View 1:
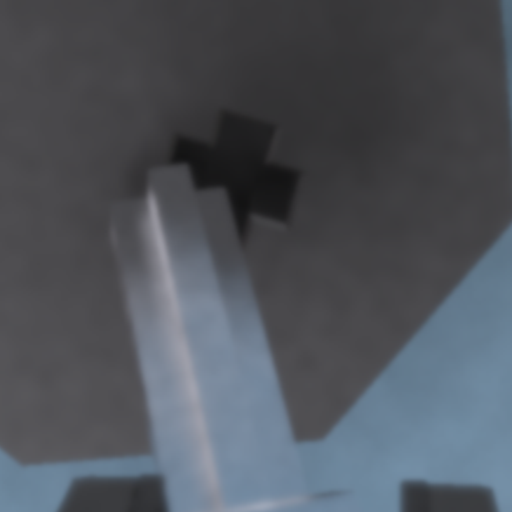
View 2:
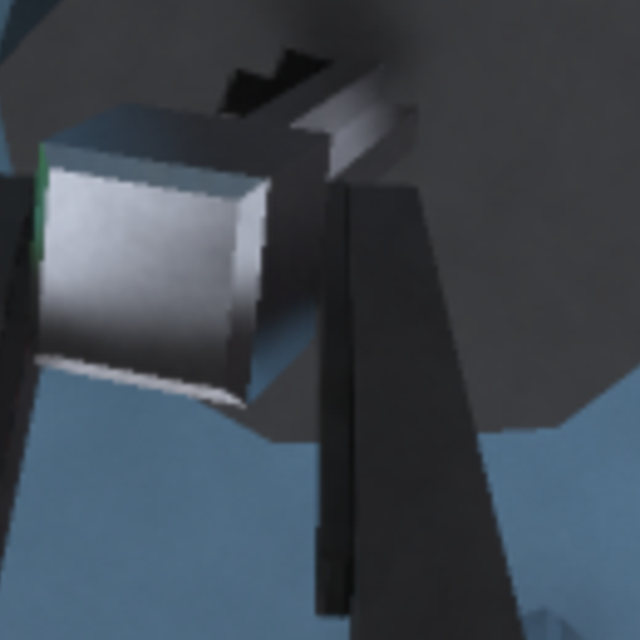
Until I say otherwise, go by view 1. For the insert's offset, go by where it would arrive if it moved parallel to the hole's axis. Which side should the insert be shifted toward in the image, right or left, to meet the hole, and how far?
Right, 4.1 mm

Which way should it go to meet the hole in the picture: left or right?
Right

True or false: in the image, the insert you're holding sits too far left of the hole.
True

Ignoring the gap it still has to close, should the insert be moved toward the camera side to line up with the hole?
Yes

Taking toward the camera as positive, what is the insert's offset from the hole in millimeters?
-2.3 mm

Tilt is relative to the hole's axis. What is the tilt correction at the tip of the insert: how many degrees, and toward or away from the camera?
22° away from the camera

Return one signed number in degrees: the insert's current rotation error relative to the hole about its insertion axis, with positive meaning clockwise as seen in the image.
-17

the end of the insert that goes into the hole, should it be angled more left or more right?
right

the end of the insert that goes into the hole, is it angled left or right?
left
